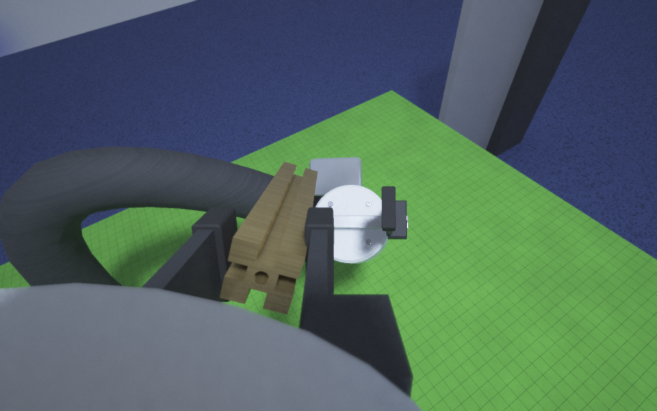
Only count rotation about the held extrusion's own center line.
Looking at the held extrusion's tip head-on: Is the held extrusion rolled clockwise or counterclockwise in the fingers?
counterclockwise
